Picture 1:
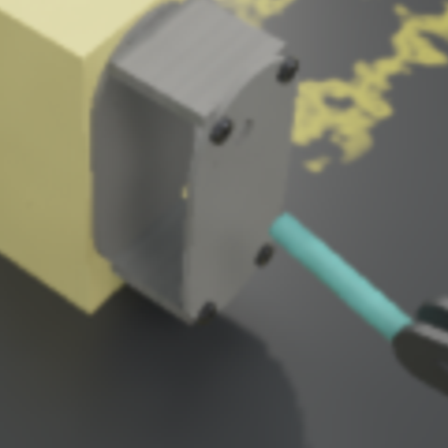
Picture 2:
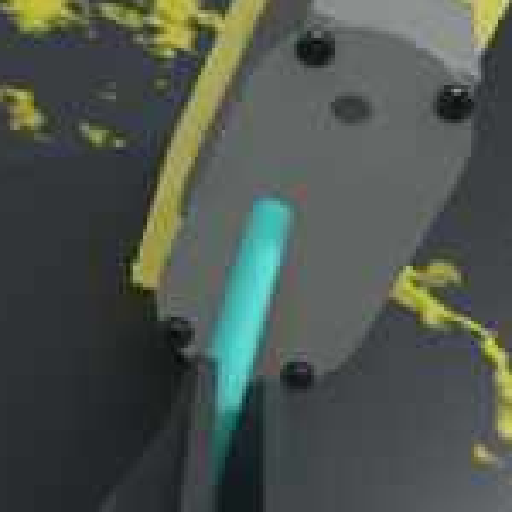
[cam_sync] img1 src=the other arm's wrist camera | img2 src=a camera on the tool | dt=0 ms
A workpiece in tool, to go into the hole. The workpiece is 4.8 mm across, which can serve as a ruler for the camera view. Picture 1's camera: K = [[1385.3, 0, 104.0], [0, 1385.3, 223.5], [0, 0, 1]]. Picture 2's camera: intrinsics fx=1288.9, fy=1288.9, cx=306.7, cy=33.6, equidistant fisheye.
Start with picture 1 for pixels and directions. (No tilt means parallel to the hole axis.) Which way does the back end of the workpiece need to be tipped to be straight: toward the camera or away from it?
The back end needs to be tipped toward the camera.

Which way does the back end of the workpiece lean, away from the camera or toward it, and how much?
Away from the camera, 10 degrees.

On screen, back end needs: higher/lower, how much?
Higher, 10°

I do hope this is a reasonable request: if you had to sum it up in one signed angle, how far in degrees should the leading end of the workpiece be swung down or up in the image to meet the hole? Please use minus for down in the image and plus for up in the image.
-10°

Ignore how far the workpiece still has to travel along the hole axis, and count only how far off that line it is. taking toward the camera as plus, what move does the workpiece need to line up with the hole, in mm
+4.5 mm

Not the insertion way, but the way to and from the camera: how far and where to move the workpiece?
4.5 mm closer to the camera

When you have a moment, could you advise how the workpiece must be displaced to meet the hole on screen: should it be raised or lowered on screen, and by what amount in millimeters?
Raised, 10.1 mm

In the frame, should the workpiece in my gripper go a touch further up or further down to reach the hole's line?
up

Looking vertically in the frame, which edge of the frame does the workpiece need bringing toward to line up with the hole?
The top edge
